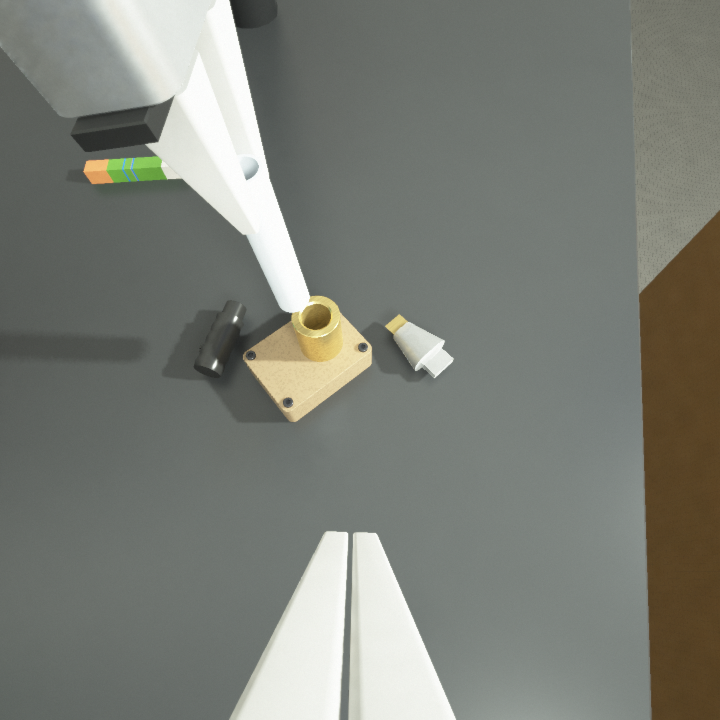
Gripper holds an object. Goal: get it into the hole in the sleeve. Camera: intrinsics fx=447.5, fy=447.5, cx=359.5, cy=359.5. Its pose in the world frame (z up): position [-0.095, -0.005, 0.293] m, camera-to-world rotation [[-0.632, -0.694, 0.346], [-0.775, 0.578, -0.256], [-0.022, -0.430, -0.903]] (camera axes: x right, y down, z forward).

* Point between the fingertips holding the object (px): (256, 205)
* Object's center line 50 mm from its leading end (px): (270, 240)
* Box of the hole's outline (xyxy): [300, 302, 330, 329]
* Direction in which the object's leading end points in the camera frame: [0.09, 0.44, 0.89]
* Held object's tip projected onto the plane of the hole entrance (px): (298, 314)
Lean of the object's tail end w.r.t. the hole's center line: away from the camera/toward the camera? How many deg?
Away, 1.7°
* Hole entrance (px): (315, 315)
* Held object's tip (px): (293, 298)
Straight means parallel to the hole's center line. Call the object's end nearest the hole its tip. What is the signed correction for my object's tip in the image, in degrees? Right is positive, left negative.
-3.8°
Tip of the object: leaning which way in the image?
Right
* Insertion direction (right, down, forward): [0.02, 0.43, 0.90]
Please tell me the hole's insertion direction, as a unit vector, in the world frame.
[0.00, 0.00, -1.00]
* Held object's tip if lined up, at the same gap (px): (312, 299)
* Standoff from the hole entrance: 17.6 mm
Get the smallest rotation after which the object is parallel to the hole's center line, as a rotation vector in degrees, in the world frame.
[3, -3, 0]
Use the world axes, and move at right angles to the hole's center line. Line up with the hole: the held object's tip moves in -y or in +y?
-y
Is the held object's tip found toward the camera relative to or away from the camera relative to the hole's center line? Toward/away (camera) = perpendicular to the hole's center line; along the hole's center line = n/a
Away
